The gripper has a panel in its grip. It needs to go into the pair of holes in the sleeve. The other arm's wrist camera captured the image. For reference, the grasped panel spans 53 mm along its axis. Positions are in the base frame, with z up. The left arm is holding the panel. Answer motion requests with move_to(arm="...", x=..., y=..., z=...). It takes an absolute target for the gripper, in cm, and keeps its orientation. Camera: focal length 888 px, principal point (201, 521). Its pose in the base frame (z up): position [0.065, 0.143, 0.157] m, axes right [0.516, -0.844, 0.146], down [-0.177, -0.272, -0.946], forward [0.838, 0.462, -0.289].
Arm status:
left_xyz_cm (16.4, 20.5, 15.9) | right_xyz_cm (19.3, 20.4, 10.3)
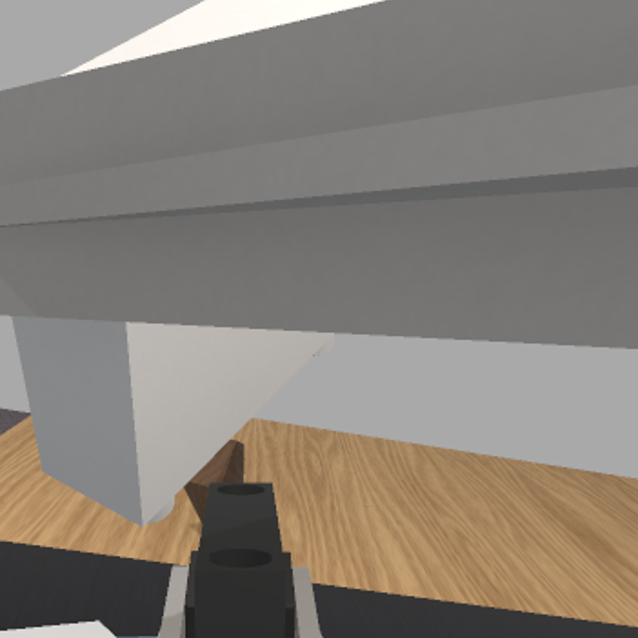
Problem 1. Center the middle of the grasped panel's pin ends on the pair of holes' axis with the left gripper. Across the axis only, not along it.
move_to(arm="left", x=17.0, y=20.7, z=15.9)
